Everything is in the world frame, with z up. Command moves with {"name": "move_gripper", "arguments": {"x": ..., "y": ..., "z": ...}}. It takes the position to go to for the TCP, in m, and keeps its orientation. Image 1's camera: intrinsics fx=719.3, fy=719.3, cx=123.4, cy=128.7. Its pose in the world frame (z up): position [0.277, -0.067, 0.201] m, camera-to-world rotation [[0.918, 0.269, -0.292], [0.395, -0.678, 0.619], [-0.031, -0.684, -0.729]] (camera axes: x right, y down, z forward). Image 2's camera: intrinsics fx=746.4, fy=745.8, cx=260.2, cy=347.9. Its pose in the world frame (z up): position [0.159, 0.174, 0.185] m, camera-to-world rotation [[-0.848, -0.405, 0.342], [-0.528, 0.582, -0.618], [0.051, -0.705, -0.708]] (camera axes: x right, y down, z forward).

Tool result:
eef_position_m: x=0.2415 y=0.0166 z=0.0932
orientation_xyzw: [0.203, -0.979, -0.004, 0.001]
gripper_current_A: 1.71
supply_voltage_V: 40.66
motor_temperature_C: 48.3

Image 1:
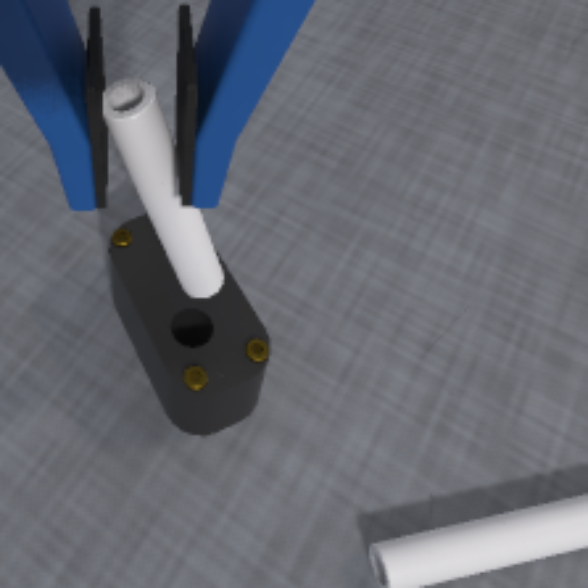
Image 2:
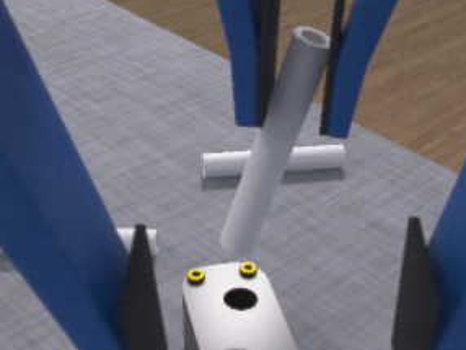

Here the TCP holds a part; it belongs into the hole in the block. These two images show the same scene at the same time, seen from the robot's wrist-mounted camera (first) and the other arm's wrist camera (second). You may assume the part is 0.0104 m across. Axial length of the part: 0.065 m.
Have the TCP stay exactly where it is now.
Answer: {"name": "move_gripper", "arguments": {"x": 0.2415, "y": 0.0166, "z": 0.0932}}
